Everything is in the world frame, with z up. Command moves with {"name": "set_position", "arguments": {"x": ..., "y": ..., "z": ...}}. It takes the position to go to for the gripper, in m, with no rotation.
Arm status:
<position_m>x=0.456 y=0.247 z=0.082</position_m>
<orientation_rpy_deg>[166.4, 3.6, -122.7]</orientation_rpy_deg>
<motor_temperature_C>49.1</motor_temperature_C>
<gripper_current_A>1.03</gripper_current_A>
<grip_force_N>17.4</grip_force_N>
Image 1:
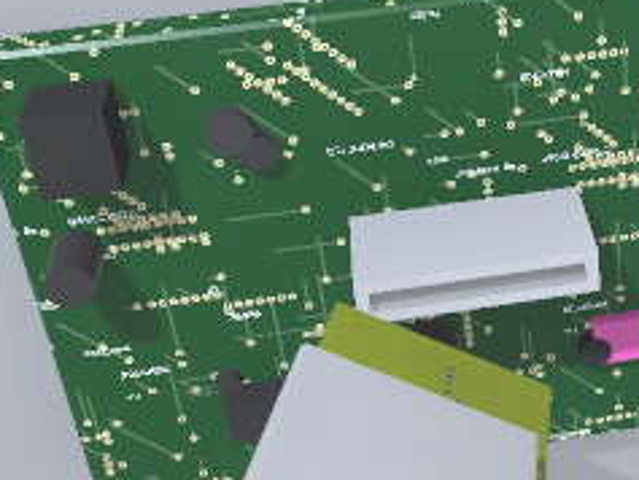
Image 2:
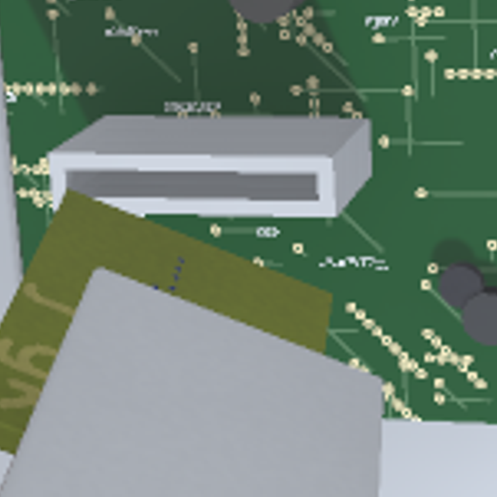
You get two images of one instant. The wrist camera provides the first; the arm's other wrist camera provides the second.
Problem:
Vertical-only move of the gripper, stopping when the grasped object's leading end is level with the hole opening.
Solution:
{"name": "set_position", "arguments": {"x": 0.456, "y": 0.247, "z": 0.069}}

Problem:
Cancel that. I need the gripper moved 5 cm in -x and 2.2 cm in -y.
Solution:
{"name": "set_position", "arguments": {"x": 0.406, "y": 0.225, "z": 0.082}}

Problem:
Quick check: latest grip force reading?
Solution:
17.4 N
